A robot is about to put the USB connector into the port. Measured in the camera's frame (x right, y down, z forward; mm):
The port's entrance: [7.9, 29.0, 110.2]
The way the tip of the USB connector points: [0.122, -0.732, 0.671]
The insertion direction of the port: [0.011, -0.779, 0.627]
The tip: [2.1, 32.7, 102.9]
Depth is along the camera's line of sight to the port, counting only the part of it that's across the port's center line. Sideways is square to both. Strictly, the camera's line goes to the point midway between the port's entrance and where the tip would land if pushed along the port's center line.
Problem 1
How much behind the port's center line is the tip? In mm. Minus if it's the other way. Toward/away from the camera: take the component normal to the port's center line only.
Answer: -3.6
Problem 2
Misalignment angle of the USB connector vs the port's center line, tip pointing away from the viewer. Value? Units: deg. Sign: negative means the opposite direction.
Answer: 4
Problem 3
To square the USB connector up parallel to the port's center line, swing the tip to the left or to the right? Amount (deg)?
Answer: left, 6°
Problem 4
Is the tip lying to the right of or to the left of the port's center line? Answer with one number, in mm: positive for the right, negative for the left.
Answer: -5.5
